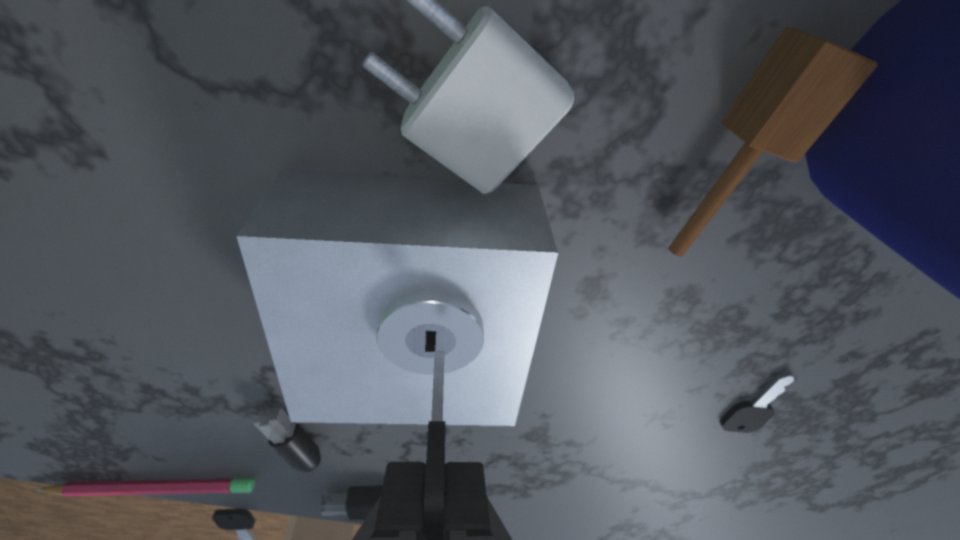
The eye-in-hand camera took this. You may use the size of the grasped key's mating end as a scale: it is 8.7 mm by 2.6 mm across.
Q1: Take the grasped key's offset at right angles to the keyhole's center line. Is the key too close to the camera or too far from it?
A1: Too close

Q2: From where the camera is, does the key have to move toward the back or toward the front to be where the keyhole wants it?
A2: back

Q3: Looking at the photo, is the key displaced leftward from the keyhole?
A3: No

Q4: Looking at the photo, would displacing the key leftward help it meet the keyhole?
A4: Yes

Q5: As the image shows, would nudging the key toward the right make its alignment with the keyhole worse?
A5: Yes
